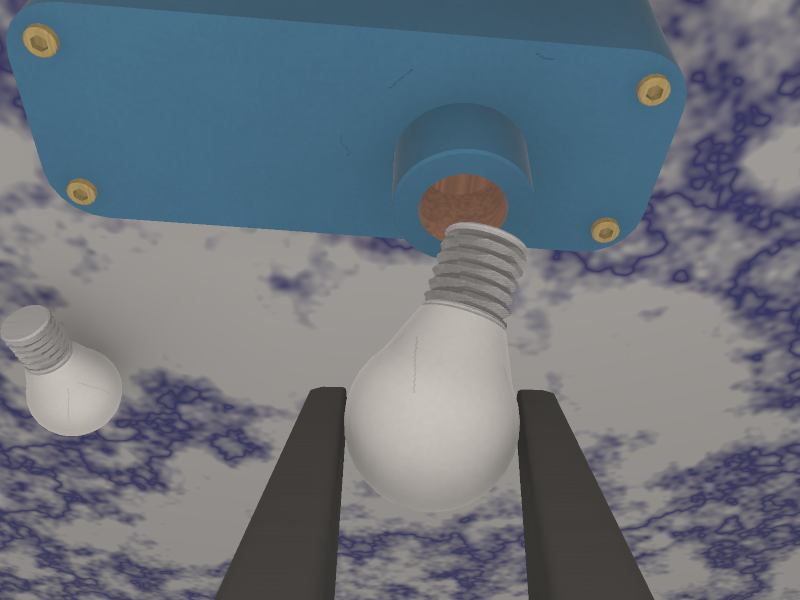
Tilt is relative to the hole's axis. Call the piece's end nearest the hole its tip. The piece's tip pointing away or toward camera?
toward
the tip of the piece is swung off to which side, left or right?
right
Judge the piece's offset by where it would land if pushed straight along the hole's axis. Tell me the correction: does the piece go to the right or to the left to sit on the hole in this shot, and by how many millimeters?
To the left, 3 millimeters
